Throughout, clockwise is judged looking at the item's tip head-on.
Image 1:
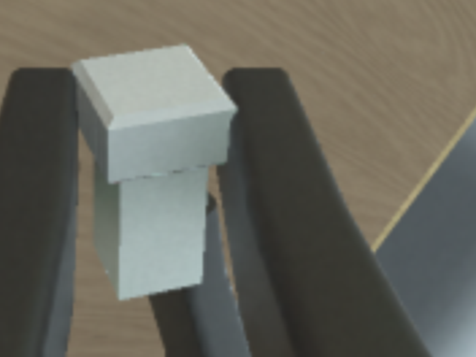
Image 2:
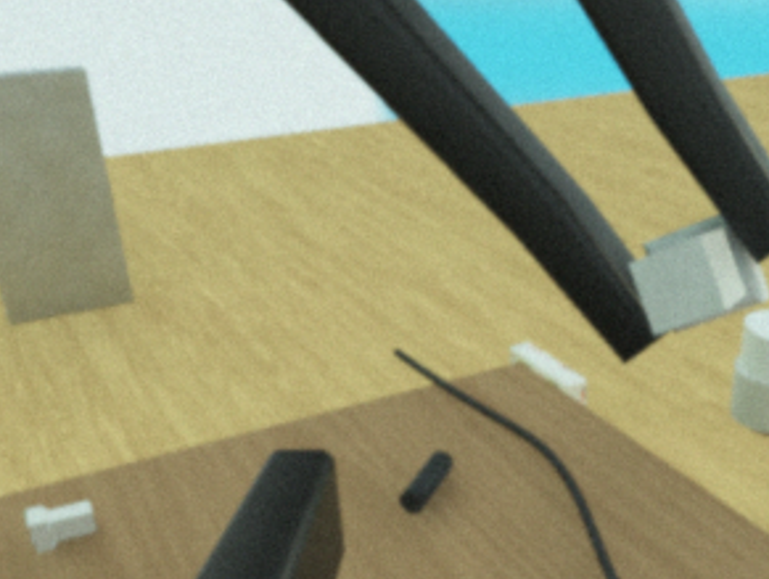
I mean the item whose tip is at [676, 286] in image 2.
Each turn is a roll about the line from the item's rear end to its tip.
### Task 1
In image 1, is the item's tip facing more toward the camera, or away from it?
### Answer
away
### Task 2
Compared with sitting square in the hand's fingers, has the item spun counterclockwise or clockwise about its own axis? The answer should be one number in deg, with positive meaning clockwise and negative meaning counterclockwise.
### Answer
+17.2
